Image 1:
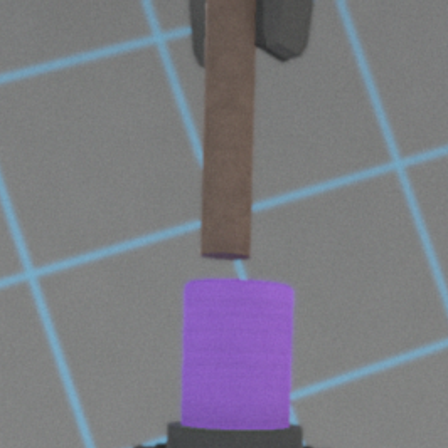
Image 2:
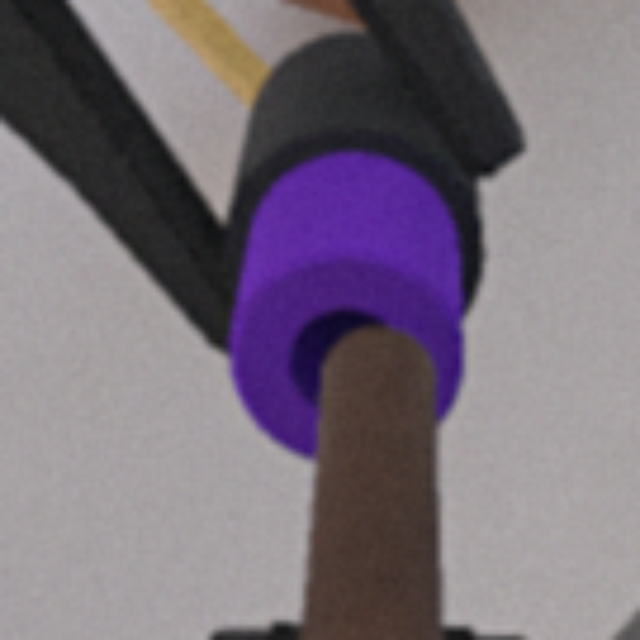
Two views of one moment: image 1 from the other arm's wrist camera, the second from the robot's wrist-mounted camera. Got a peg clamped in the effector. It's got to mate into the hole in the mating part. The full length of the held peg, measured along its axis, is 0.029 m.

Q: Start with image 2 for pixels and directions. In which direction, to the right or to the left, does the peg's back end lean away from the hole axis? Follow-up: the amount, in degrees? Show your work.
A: Tip at (379,379)
20 mm back along its center line: (373,583)
If it were straight, that would be at (373,583)
The difference has a component of 0.0 px to the left
At about 25.12 px/mm, that's 0.0 / 25.12 = 0.0 mm
Its back end leans asin(0.0 / 20) = 0° that way
=> 0°
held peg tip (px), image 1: (225,256)
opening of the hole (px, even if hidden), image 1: (239,284)
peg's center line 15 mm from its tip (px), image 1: (229,116)
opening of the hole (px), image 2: (347,363)
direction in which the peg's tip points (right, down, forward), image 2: [-0.06, -0.48, 0.88]
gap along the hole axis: 3.0 mm
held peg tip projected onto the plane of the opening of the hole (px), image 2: (380,354)
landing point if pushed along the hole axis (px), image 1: (224,284)
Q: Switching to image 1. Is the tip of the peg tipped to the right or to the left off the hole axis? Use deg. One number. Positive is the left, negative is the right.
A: 0
